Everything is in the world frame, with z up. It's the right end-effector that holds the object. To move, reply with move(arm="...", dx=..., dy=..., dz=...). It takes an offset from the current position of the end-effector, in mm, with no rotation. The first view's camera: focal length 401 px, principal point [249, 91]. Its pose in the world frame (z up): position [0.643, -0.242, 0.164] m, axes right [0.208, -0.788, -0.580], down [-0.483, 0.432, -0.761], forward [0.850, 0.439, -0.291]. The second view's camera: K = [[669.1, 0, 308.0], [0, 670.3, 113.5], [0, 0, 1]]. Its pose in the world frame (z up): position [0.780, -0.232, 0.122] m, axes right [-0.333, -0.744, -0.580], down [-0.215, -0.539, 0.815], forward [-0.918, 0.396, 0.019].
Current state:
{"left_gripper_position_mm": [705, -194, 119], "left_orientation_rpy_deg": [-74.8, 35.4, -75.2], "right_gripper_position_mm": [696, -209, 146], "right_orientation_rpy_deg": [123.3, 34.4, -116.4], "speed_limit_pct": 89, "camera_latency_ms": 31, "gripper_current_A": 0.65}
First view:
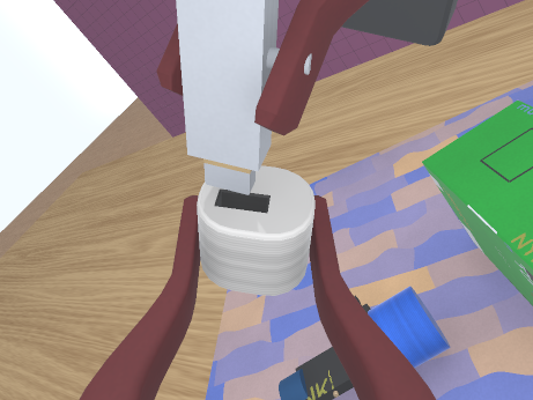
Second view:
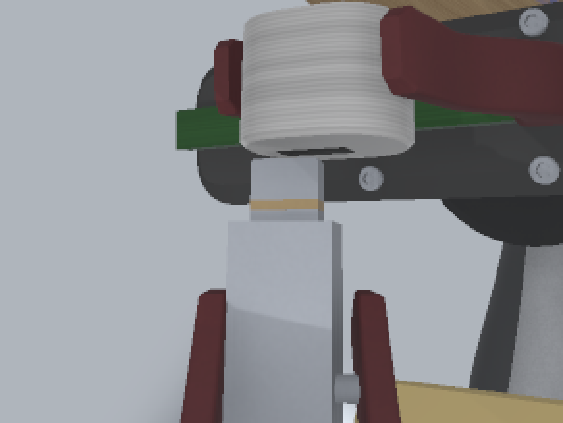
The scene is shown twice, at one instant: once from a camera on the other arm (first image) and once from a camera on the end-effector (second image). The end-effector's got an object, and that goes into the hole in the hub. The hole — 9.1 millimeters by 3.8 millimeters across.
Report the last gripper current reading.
0.65 A
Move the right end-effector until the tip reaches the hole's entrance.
move(arm="right", dx=-2, dy=-2, dz=-3)
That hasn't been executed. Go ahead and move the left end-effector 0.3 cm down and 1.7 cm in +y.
move(arm="left", dx=0, dy=17, dz=-3)
